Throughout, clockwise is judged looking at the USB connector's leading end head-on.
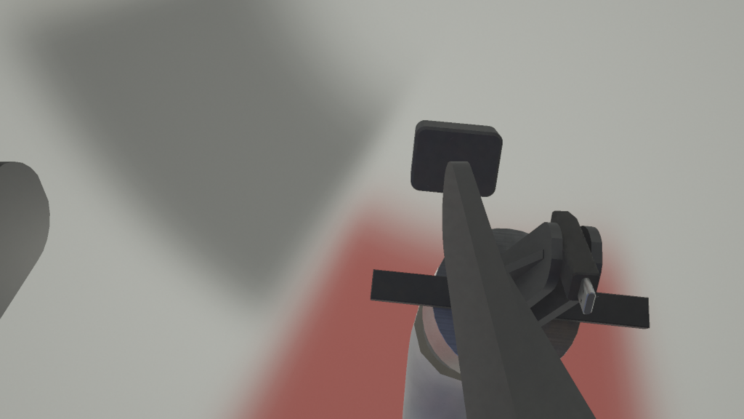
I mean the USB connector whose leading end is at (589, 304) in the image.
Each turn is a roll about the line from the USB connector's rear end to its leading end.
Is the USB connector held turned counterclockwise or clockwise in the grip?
Counterclockwise
